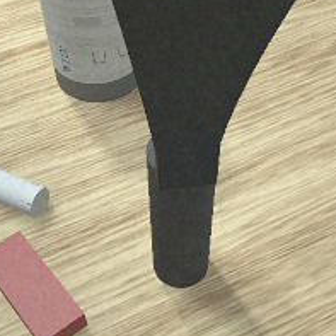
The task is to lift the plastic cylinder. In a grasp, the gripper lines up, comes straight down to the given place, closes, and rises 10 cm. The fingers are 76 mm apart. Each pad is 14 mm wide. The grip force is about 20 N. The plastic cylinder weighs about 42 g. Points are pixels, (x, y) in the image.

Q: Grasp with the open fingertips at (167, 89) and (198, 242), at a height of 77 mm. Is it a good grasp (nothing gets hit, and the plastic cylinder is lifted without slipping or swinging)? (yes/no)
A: yes
